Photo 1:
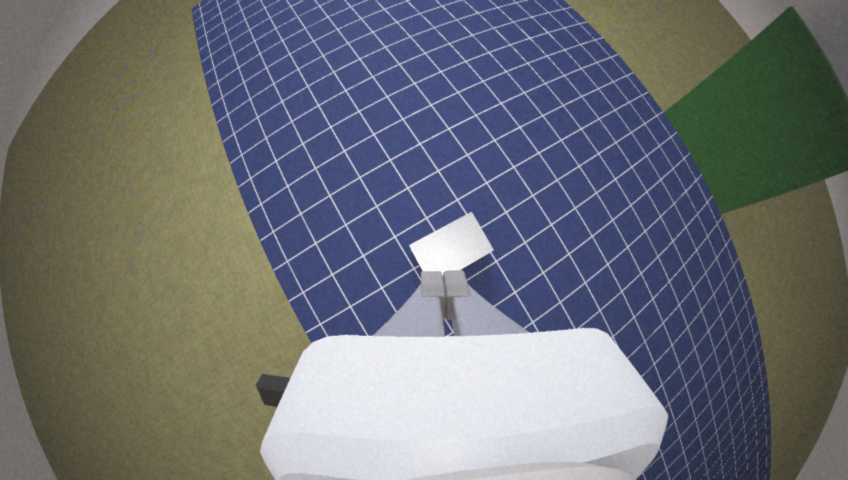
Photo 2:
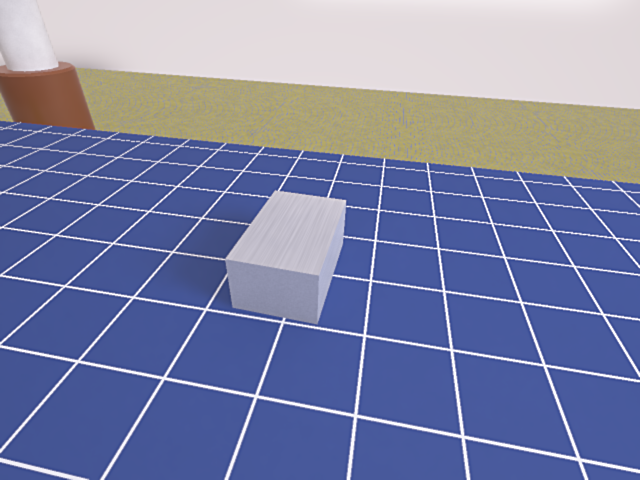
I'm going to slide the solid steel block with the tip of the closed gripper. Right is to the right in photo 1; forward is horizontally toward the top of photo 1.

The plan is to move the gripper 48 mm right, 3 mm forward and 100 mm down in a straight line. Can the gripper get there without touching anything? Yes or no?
Yes
